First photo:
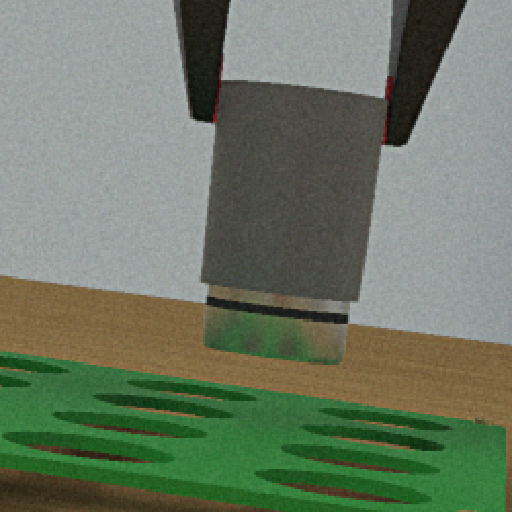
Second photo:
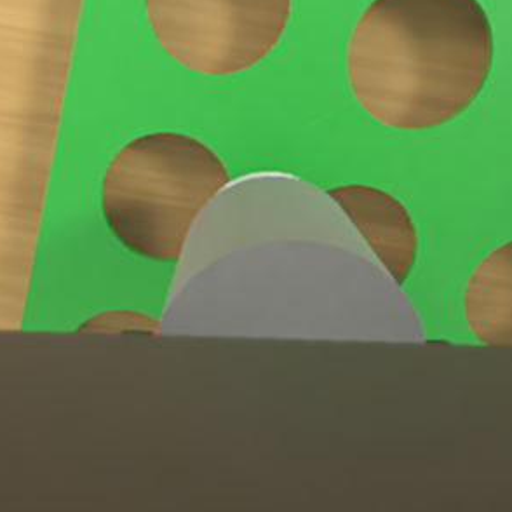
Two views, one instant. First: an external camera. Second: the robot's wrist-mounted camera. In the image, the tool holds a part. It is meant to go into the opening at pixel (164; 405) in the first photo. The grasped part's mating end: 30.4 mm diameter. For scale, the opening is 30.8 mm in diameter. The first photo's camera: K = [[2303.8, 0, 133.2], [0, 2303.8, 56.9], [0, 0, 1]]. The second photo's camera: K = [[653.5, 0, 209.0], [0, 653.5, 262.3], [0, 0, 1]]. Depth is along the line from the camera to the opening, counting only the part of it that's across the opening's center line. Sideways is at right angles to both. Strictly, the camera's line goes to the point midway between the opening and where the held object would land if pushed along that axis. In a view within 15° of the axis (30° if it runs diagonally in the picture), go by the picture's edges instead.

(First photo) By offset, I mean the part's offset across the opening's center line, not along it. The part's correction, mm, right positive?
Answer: -21 mm
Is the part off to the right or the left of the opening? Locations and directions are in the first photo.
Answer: It's off to the right.
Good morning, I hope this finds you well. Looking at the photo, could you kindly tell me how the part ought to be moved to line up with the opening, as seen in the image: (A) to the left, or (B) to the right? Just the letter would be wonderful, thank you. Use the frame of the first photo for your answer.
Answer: A
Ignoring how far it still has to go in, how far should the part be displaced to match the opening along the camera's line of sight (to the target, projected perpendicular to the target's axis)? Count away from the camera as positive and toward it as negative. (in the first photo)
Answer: +3 mm
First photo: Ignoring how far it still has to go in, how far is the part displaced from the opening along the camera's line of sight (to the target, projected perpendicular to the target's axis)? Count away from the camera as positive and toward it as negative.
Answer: -3 mm
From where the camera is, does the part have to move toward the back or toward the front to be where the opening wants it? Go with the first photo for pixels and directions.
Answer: back
